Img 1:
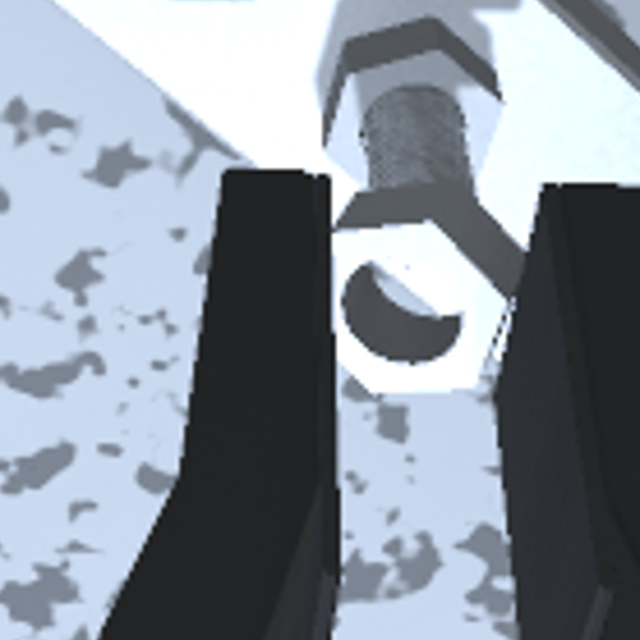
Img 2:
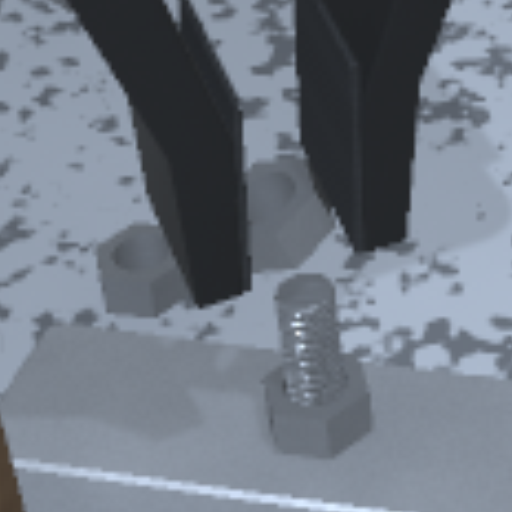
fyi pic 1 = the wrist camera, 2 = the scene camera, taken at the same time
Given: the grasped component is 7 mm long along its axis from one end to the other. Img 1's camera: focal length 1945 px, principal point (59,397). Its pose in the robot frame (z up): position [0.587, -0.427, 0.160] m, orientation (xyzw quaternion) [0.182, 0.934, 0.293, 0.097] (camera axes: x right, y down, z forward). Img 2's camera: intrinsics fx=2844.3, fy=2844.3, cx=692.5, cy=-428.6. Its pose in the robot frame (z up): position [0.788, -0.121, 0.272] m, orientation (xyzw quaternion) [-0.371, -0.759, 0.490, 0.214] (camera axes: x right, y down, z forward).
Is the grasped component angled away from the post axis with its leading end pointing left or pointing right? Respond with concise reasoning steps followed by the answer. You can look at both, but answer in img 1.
Leading end at (428,264)
10 mm back along its center line: (388,334)
If it were straight, that would be at (440,343)
The difference has a component of 49.9 px left
At about 15.31 px/mm, that's 49.9 / 15.31 = 3.3 mm
Its rear end leans asin(3.3 / 10) = 19° that way, so its leading end points right
So: Right

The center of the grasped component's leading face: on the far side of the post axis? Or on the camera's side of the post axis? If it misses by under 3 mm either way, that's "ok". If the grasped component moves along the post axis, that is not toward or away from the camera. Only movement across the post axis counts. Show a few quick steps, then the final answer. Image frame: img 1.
Img 1: leading end at (428,264), post at (427,227)
Img 2: leading end at (287,233), post at (304,290)
Let g be the gap along the axis, d the offset away from img 1's camera, and s the offset to the right in img 1
s ≈ -0.4 mm
In img 1 it looks 2.6 mm out along the axis: 0.52 g + 0.86 d = 2.6
In img 2 it looks 7.4 mm out along the axis: 0.78 g - 0.55 d + 0.3 s = 7.4
Solving: g = 8.3 mm, d = -2.0 mm
So: ok

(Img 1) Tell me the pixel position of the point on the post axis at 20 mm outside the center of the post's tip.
(451,380)

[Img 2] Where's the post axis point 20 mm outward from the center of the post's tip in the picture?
(288,164)

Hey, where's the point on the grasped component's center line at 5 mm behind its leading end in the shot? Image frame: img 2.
(270,207)

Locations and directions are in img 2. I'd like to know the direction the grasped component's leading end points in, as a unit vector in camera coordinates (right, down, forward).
[0.35, 0.78, 0.52]

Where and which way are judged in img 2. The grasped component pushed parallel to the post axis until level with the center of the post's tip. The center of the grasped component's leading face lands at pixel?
(293,285)

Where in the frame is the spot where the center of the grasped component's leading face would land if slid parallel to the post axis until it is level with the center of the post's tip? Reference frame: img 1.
(419,205)

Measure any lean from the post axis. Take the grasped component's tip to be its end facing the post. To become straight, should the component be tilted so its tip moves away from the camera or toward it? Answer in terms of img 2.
It should be tilted so its tip moves toward the camera.

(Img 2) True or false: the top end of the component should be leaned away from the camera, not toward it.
True
